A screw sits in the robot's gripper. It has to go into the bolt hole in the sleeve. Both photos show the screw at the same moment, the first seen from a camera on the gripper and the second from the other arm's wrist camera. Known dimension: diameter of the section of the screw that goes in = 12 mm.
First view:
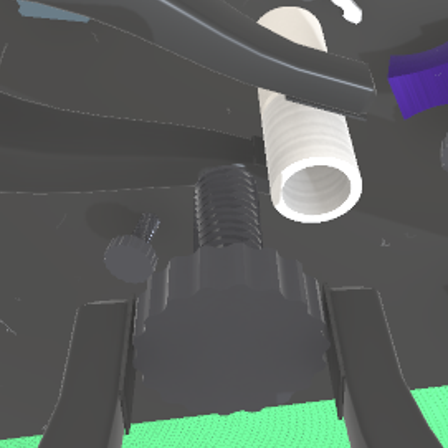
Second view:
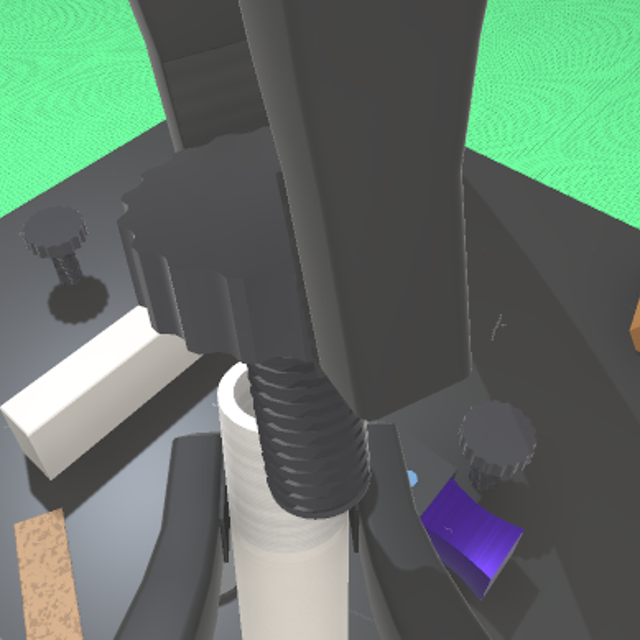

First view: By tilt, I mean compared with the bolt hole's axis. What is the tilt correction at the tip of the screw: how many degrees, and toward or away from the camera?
5.0° toward the camera
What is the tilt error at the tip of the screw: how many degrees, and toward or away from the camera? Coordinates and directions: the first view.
5.0° away from the camera
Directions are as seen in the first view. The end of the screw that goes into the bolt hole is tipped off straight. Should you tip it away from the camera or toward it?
toward
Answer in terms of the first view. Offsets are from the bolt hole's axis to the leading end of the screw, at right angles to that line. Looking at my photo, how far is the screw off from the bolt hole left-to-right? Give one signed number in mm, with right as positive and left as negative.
-16.9 mm
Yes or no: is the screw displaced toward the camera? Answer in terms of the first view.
Yes
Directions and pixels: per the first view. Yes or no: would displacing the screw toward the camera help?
No
